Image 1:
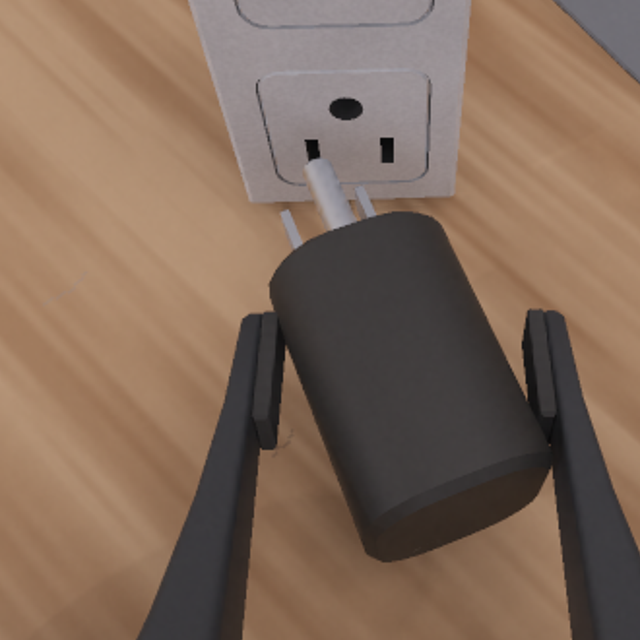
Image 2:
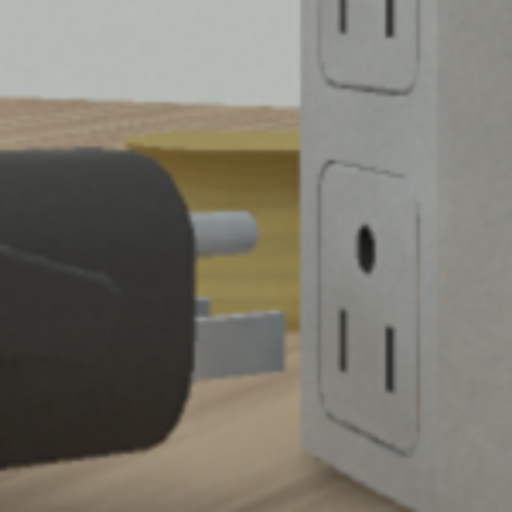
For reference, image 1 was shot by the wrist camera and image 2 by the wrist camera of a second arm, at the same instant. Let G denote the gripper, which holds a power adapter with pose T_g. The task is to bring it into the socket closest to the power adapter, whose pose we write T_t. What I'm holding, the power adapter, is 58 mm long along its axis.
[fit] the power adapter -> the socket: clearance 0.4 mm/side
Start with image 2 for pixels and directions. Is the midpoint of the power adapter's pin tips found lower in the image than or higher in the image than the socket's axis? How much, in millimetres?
higher, 2.5 mm

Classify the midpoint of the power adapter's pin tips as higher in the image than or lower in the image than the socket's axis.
higher
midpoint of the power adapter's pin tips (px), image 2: [245, 286]
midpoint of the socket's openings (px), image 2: [366, 303]
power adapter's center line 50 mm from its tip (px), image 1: [440, 468]

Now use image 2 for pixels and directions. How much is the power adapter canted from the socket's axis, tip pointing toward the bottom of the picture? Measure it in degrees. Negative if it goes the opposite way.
-2
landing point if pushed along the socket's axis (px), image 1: [319, 126]
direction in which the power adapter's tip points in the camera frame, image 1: [-0.38, -0.86, 0.35]

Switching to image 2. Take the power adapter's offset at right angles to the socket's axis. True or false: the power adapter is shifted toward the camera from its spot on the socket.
False
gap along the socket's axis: 12.3 mm
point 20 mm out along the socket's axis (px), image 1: [350, 236]
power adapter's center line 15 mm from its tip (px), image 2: [137, 294]
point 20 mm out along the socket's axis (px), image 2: [193, 311]
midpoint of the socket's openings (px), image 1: [348, 132]

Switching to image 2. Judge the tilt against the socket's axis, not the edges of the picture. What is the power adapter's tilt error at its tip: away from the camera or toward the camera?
The tip is off by 19° away from the camera.
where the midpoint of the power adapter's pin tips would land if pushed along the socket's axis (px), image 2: [348, 281]
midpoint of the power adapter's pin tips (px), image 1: [319, 189]
